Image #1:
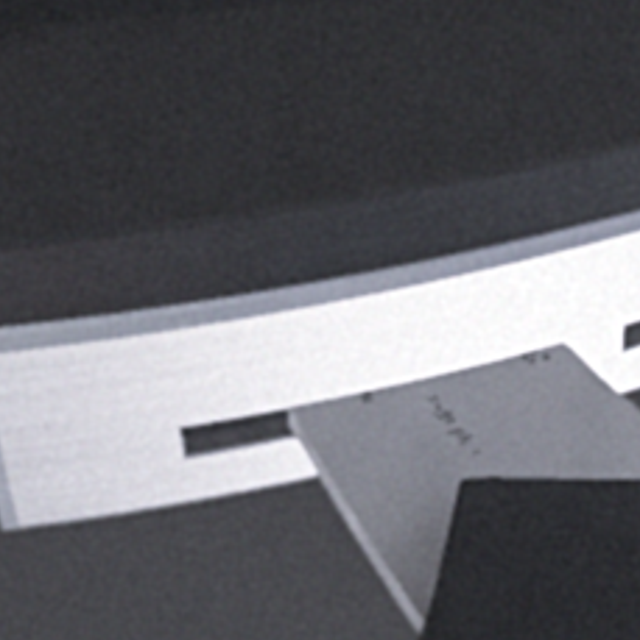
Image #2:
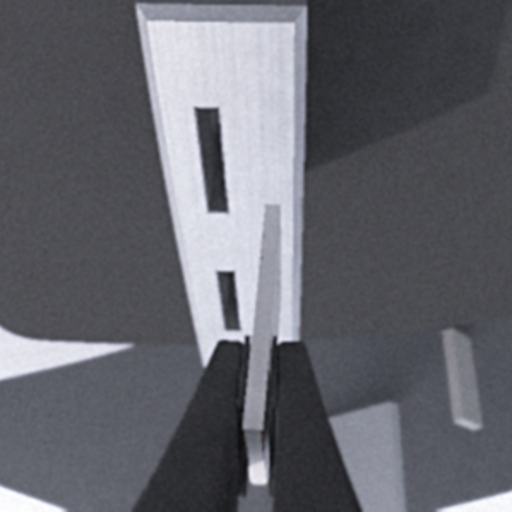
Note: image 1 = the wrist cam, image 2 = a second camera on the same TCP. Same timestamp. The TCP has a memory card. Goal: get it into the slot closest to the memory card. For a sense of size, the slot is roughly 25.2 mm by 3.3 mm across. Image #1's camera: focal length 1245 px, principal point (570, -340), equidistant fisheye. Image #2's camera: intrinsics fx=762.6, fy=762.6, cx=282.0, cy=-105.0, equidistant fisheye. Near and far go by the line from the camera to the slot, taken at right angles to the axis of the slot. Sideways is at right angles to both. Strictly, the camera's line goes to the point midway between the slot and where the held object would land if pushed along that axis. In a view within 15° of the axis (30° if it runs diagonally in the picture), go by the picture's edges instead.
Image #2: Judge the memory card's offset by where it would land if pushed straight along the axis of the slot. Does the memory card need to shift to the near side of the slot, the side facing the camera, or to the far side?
near

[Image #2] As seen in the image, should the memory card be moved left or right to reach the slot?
Left

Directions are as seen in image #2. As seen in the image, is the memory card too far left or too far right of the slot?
Too far right

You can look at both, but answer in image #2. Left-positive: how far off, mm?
-9.6 mm

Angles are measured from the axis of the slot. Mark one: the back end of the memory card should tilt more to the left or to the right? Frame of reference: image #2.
right

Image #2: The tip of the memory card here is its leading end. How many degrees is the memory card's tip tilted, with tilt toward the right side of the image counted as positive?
3°

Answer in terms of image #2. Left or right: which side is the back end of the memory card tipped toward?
Left
